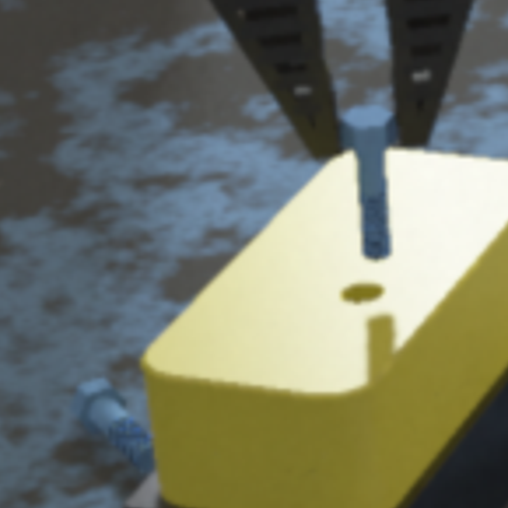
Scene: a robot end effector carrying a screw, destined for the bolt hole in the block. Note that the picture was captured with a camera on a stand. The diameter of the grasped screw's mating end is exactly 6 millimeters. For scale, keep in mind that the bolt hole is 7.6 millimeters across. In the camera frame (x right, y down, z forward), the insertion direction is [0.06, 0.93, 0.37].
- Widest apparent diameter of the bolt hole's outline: 41 px
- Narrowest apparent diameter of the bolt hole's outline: 19 px
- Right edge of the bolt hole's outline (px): [382, 290]
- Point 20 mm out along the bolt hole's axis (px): [351, 196]
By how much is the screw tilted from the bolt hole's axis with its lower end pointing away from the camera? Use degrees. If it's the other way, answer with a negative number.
2
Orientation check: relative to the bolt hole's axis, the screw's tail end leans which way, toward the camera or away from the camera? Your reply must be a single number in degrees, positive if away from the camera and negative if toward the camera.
-2
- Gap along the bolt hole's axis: 6.4 mm
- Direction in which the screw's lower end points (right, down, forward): [0.02, 0.92, 0.40]
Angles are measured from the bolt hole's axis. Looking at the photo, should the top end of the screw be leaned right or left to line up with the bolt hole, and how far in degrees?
Left, 2°
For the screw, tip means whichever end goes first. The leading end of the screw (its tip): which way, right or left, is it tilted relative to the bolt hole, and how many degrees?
Left, 2°
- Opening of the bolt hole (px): [362, 292]
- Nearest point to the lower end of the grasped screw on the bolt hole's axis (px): [358, 261]
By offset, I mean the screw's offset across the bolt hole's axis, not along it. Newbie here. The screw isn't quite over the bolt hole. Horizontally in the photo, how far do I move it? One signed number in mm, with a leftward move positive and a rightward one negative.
+3.5 mm
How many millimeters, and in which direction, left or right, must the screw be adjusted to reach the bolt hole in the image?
3.5 mm, left
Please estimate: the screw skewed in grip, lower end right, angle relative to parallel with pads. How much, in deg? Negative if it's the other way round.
-3
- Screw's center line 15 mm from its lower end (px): [372, 183]
